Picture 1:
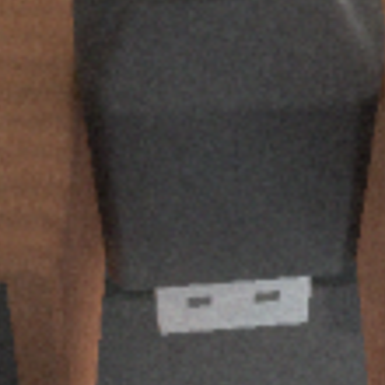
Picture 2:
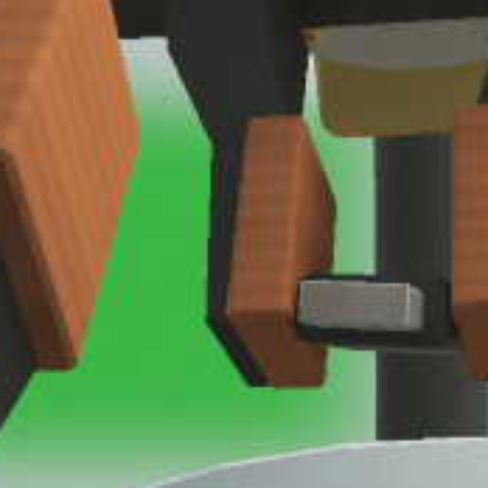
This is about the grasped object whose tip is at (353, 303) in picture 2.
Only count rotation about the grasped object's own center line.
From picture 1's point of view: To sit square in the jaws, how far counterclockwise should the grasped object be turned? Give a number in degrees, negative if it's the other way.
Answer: -5
